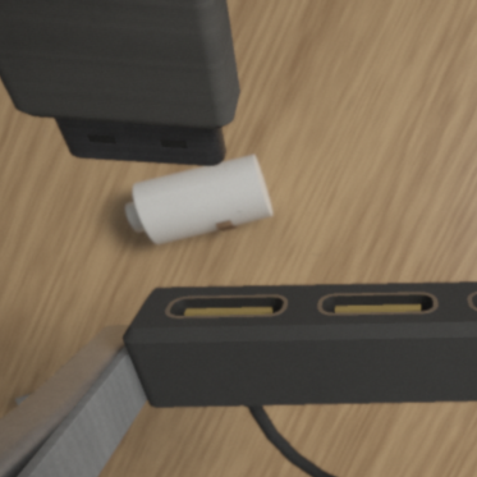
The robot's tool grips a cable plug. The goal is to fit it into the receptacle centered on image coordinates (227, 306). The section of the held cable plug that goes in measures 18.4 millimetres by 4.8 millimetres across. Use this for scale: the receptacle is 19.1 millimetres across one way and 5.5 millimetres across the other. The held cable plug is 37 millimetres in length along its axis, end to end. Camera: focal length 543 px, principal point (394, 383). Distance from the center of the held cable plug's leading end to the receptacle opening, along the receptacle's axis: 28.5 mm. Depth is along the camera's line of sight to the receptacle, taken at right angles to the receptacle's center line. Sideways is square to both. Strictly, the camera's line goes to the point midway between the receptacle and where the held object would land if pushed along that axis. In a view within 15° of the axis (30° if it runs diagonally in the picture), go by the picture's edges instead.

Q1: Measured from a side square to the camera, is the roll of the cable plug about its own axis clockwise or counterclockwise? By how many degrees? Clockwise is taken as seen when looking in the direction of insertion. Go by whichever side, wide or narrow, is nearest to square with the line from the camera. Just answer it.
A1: 22° clockwise
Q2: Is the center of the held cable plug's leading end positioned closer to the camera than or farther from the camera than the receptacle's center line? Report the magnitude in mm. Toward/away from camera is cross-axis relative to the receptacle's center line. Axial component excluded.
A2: 8.5 mm closer
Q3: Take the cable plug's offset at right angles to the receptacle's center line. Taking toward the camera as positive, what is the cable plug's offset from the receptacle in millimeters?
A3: 8.5 mm
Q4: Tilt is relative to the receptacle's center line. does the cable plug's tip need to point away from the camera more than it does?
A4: no
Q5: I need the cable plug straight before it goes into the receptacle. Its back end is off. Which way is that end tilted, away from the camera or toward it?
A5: Toward the camera.
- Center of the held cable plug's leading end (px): (149, 151)
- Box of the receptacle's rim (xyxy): [169, 297, 283, 315]
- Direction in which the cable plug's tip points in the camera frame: [-0.09, 0.53, 0.84]
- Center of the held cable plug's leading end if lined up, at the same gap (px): (184, 129)
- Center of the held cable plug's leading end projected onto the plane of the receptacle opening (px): (204, 339)
